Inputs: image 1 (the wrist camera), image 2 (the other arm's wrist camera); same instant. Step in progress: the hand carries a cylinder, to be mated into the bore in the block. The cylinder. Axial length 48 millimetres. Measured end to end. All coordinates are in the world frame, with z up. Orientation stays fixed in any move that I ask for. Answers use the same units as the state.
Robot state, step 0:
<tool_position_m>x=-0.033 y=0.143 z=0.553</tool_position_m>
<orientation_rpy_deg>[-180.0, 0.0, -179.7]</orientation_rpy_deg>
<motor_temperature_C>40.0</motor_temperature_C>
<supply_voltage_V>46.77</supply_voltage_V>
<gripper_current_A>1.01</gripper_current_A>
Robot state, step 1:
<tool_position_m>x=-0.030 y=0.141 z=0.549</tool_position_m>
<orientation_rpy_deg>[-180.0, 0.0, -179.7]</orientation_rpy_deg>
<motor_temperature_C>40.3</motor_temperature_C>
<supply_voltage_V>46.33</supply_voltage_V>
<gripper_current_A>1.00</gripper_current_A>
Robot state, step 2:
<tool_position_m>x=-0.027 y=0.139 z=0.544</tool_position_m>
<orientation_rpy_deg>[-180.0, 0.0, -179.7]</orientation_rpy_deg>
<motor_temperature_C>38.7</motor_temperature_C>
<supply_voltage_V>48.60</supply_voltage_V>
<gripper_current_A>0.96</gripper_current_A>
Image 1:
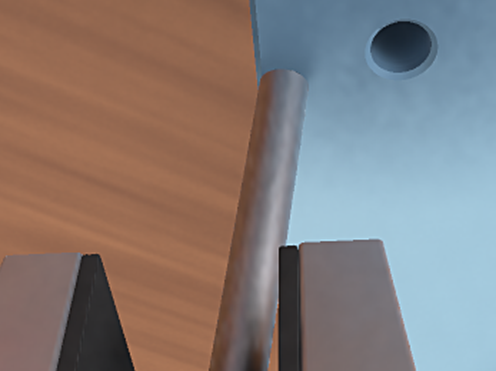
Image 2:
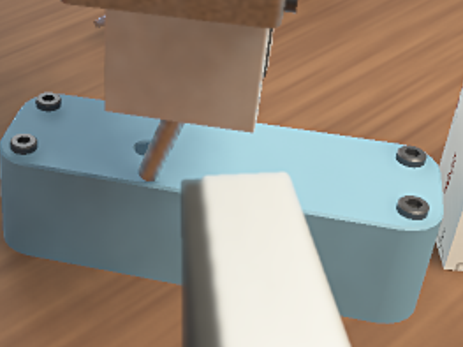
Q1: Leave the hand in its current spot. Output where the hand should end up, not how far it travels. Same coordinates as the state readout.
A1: x=-0.027 y=0.139 z=0.544
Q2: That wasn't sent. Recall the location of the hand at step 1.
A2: x=-0.030 y=0.141 z=0.549
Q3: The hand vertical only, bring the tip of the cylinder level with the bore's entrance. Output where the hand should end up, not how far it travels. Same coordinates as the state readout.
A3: x=-0.027 y=0.139 z=0.543
